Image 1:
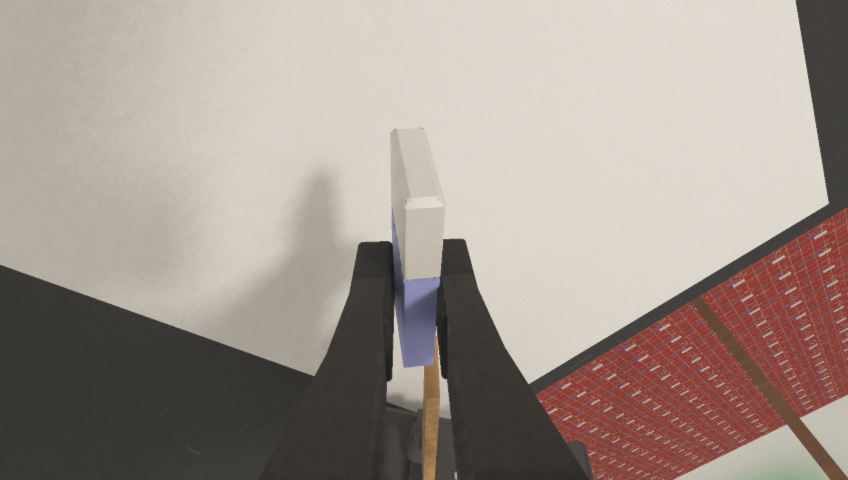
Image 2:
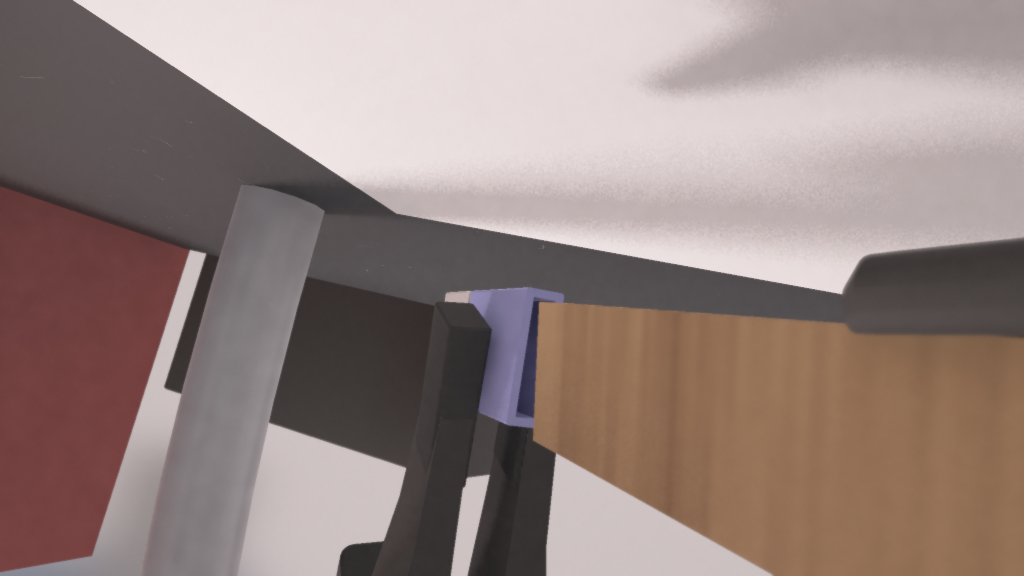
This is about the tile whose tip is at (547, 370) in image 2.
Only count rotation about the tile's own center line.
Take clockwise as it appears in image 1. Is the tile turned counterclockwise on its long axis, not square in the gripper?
Yes
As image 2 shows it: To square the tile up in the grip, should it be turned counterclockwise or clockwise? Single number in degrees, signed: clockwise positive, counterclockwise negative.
-9
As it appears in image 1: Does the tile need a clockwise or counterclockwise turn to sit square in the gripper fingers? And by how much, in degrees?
Clockwise, 9 deg
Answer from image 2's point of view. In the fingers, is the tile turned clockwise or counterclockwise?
Clockwise
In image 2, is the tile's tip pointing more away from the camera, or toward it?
Away
